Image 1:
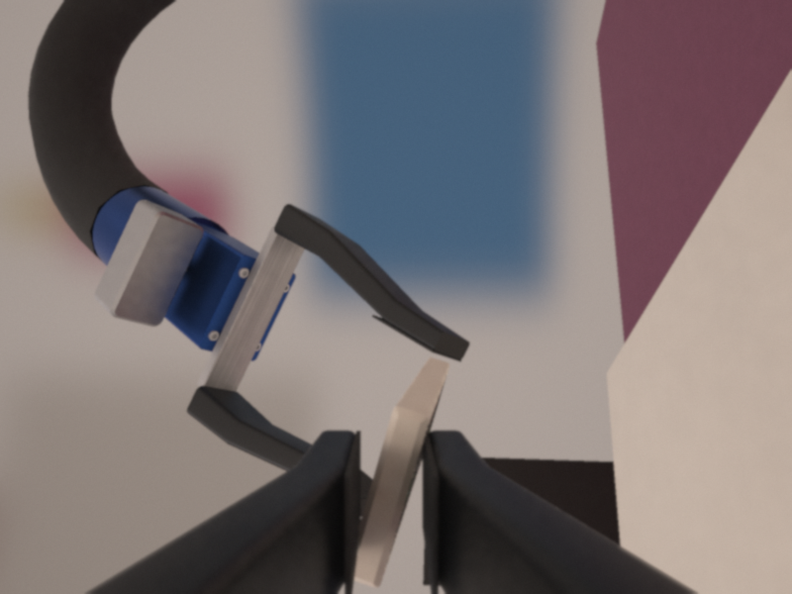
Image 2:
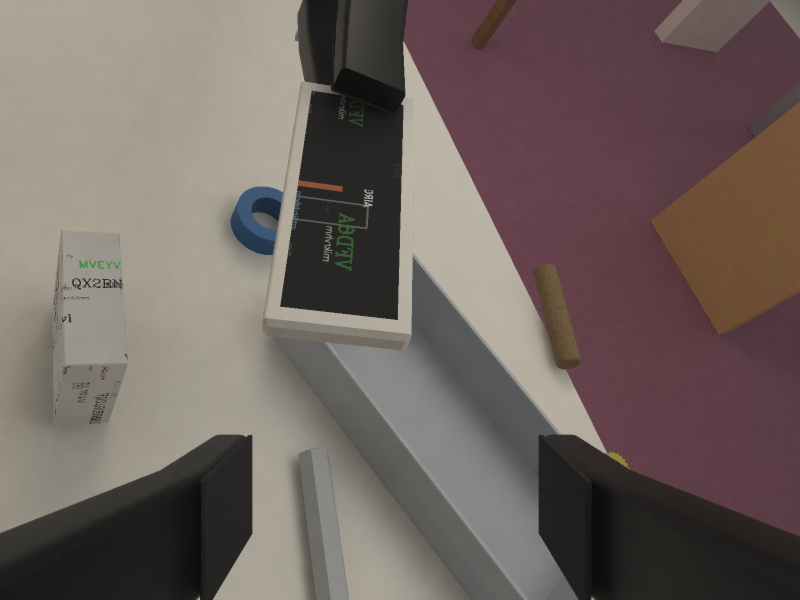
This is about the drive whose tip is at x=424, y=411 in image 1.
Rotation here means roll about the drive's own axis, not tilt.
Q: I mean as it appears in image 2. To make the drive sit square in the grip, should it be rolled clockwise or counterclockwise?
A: clockwise

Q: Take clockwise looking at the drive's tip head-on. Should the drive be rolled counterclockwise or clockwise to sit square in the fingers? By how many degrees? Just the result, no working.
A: clockwise, 16°

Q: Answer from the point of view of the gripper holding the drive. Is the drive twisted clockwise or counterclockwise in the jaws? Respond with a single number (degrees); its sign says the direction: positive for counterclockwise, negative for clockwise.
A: -16

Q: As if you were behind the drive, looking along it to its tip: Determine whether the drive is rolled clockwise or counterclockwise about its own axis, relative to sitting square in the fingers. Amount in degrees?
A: clockwise, 16°
